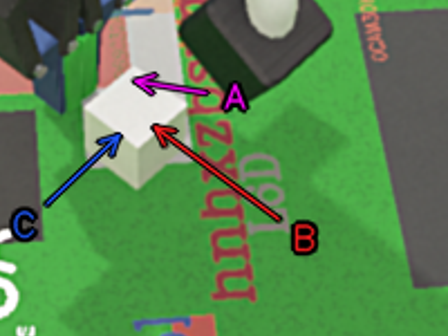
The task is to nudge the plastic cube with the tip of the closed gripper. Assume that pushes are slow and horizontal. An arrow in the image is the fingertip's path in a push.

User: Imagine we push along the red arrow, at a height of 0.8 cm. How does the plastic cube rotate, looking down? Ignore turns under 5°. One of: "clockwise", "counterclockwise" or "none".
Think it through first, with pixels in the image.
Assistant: The push goes from (278, 219) to (155, 127).
In the image, it goes mostly left.
The center of mass is at (135, 127). Projected to the push's height, it's at (135, 134).
The push's line passes above the center of mass.
Pushing left, above the center of mass, turns it counterclockwise.
Answer: counterclockwise
